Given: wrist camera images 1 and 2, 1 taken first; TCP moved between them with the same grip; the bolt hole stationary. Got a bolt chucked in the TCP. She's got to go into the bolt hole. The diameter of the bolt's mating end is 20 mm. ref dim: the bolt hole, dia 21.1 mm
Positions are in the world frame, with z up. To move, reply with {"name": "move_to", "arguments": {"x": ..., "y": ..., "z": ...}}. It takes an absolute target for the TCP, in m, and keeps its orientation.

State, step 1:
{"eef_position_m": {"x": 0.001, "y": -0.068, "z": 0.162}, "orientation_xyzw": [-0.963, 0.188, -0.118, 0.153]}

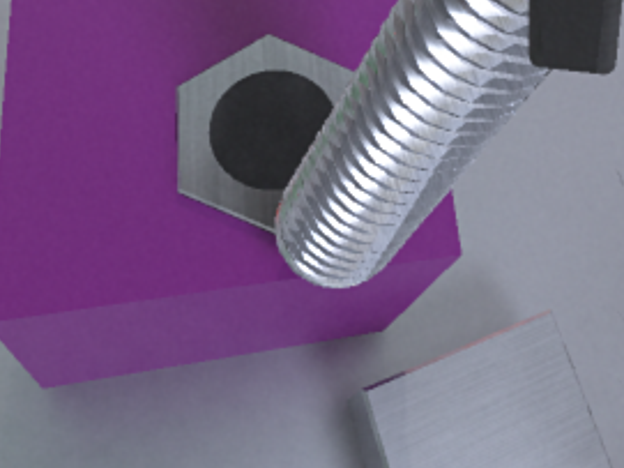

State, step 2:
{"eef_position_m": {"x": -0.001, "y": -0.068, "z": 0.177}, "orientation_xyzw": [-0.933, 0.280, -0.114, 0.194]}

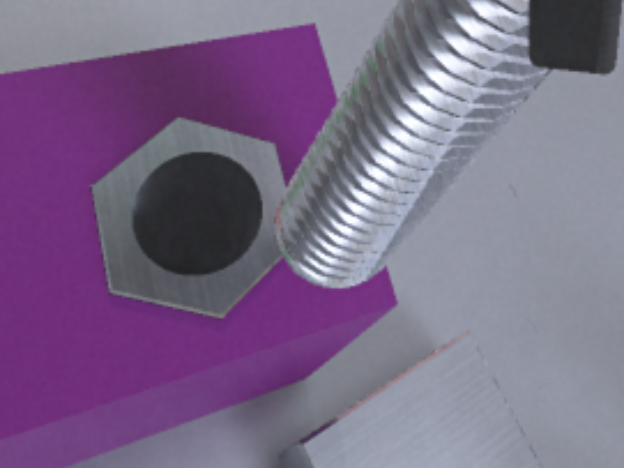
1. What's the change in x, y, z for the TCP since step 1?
{"x": -0.002, "y": 0.000, "z": 0.015}

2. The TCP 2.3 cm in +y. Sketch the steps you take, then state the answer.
Now at {"x": -0.001, "y": -0.068, "z": 0.177}
Move by {"x": 0.000, "y": 0.023, "z": 0.000}
x: -0.001 + 0.000 = -0.001
y: -0.068 + 0.023 = -0.045
z: 0.177 + 0.000 = 0.177
So: {"name": "move_to", "arguments": {"x": -0.001, "y": -0.045, "z": 0.177}}
